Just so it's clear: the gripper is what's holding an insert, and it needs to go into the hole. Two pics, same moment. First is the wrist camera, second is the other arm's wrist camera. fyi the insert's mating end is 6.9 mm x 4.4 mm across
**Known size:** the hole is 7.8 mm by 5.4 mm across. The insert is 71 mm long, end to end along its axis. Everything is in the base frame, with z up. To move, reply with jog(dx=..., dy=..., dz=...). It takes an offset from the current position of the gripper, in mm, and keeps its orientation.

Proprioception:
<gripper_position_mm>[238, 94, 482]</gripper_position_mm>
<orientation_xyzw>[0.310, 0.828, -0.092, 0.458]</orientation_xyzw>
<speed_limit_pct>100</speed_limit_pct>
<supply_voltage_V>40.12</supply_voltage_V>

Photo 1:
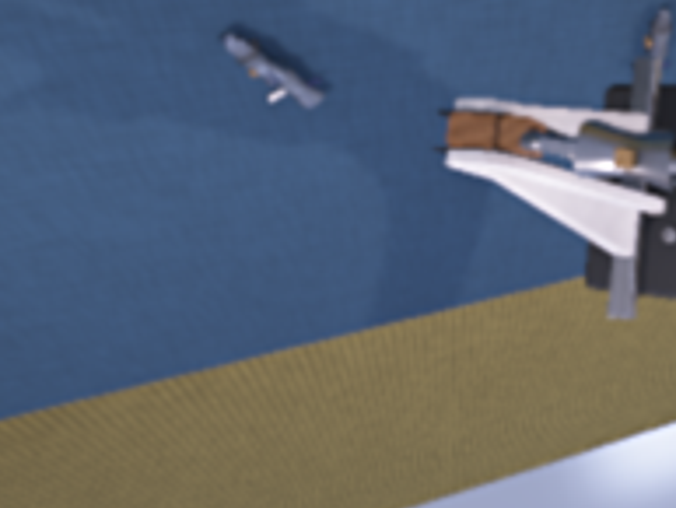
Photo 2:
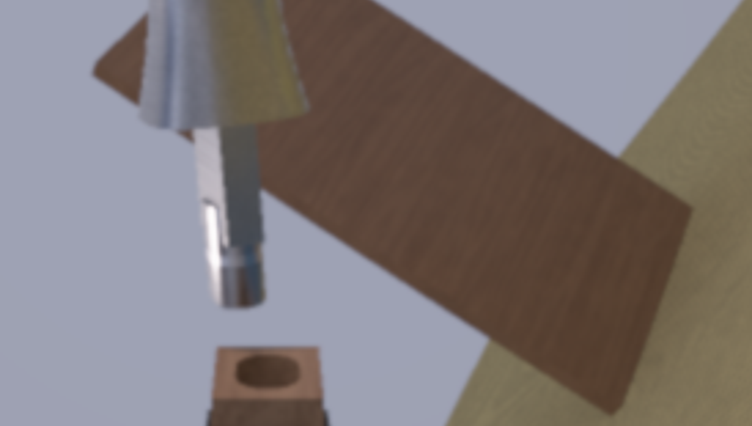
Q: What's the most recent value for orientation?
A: [0.310, 0.828, -0.092, 0.458]
